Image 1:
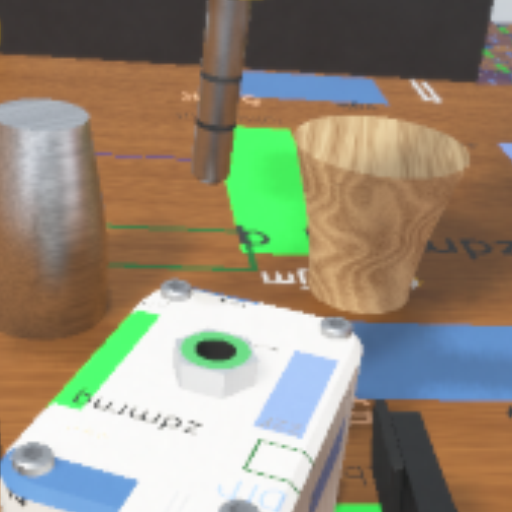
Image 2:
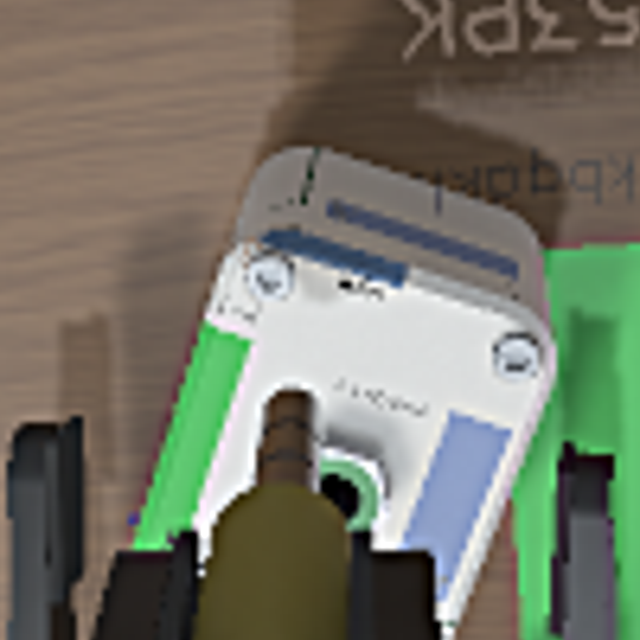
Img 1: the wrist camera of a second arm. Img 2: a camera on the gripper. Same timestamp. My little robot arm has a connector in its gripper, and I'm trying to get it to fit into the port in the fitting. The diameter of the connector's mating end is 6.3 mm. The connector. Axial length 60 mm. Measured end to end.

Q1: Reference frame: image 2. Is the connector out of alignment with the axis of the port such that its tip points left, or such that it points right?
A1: left
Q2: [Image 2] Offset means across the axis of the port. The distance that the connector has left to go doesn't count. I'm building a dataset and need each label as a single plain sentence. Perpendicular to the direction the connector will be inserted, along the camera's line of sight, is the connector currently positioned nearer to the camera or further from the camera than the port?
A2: It is positioned nearer to the camera.
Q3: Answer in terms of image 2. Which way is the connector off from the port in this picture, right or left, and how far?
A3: Left, 6 mm
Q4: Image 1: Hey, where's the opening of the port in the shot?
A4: (215, 350)
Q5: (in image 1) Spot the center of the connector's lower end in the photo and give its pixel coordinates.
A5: (209, 178)
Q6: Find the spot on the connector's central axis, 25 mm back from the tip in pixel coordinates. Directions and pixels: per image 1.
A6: (227, 21)
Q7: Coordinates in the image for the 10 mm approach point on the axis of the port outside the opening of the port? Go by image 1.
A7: (220, 293)
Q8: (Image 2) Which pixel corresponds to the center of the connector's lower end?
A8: (293, 412)
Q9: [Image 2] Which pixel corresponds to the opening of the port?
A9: (332, 499)
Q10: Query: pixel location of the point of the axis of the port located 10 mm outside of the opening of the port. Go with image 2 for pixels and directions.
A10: (327, 538)
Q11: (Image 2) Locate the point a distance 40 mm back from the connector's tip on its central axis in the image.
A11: (275, 602)
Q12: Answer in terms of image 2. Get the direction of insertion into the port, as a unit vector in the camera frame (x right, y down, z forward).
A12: [0.03, -0.40, 0.92]
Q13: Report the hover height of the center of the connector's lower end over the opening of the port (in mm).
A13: 20 mm
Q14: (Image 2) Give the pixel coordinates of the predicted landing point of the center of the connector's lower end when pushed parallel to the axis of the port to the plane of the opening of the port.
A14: (306, 342)
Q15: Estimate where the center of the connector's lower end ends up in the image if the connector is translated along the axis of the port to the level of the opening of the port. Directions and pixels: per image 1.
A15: (200, 290)
